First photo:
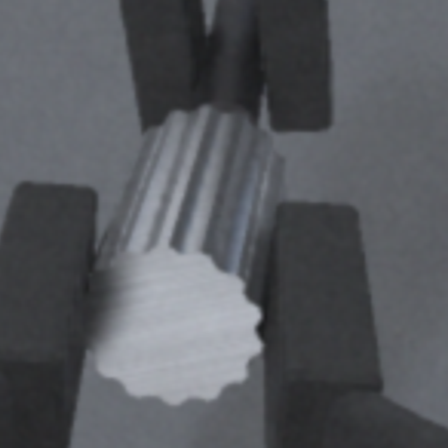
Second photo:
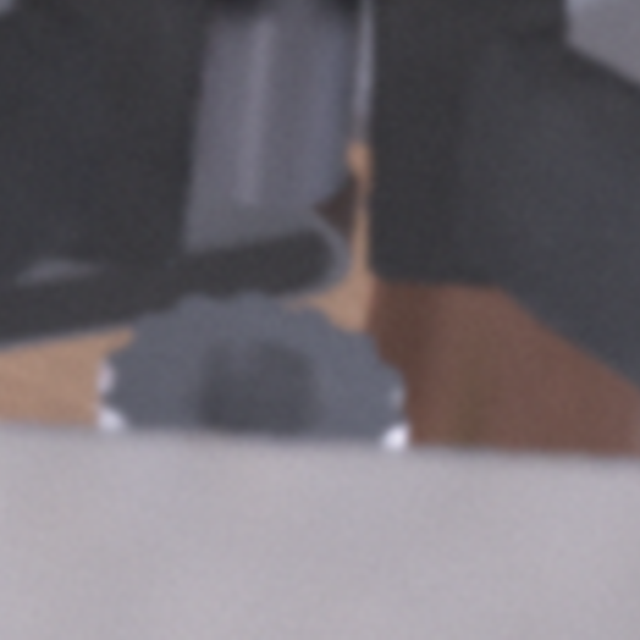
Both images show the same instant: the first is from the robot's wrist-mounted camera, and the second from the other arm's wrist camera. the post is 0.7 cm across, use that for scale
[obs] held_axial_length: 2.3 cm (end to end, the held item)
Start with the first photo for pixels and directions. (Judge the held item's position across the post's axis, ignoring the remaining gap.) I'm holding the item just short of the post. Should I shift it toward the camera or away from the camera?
I should shift it away from the camera.

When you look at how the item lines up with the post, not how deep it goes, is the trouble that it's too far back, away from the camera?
No

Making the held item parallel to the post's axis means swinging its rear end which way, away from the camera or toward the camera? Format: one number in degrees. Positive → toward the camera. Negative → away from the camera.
-3

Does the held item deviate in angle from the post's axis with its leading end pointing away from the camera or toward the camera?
away
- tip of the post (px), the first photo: (222, 131)
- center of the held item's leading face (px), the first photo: (210, 175)
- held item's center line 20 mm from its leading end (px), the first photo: (175, 302)
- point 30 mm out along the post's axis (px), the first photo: (187, 326)
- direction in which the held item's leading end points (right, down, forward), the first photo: [0.11, -0.38, 0.92]
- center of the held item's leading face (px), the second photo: (254, 389)
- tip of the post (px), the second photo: (273, 159)
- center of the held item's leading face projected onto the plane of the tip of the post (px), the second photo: (274, 186)
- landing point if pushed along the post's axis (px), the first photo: (221, 114)
